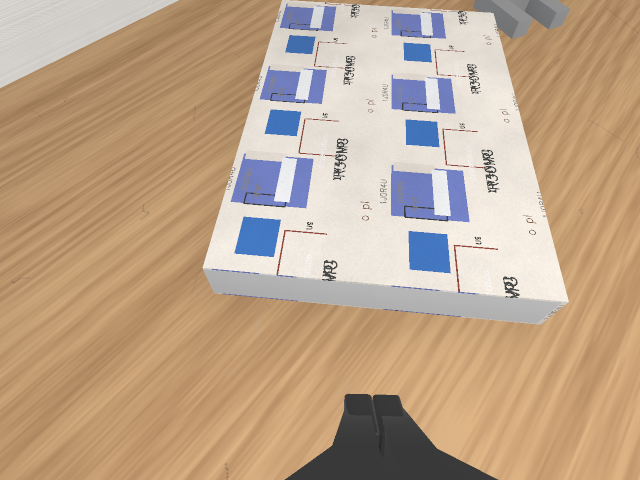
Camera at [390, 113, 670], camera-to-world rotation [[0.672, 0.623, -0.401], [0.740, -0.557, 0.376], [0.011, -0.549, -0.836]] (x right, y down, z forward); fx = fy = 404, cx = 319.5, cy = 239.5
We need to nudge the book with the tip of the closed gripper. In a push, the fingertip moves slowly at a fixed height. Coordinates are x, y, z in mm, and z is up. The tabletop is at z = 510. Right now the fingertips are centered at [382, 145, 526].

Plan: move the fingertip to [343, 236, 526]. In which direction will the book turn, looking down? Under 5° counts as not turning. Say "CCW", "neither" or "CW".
CCW
